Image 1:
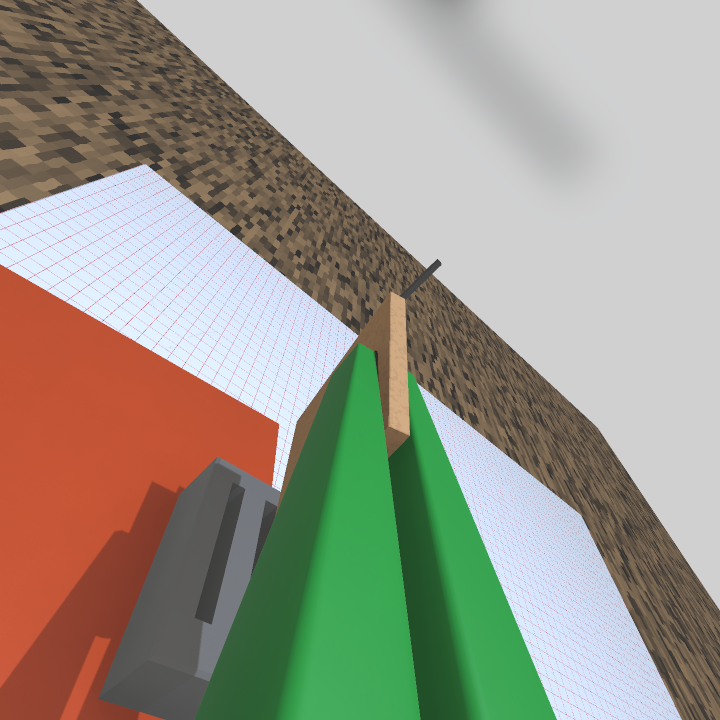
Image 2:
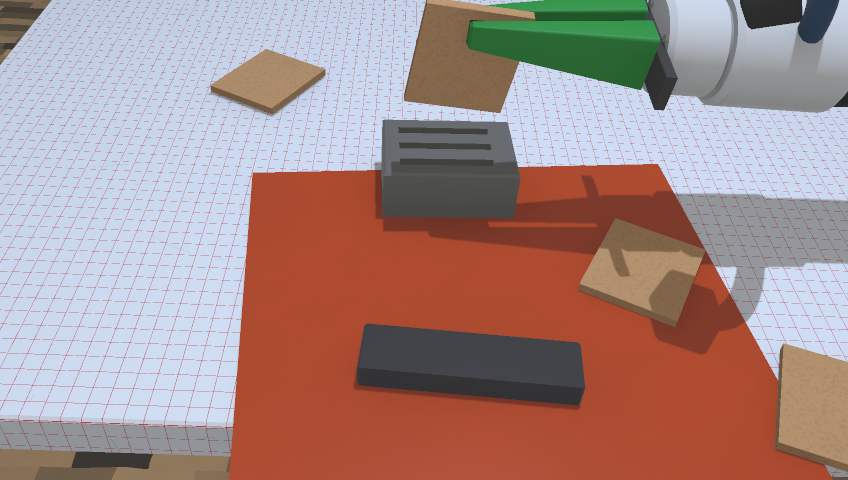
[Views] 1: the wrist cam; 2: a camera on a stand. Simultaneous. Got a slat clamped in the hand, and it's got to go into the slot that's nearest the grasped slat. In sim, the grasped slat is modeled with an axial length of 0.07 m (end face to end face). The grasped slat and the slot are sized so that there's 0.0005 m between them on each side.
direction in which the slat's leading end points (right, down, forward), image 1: [-0.50, 0.66, 0.56]
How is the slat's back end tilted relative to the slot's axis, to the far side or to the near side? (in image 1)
near side
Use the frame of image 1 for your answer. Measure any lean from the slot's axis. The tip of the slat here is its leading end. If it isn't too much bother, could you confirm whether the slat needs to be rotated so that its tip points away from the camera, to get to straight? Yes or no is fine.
No
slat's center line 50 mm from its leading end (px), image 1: (361, 396)
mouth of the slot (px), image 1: (223, 543)
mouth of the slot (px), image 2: (447, 162)
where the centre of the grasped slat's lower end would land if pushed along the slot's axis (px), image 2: (446, 162)
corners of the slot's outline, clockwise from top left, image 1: (232, 482), (245, 488), (211, 624), (194, 617)
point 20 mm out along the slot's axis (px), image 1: (253, 517)
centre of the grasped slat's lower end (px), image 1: (290, 484)
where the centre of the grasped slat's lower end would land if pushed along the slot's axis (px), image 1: (223, 543)
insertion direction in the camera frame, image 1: [-0.67, 0.64, 0.39]
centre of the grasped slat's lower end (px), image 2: (452, 104)
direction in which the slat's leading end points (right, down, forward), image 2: [-0.19, 0.59, 0.78]
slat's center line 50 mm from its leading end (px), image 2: (472, 37)
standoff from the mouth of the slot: 42.6 mm
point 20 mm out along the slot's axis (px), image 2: (449, 135)
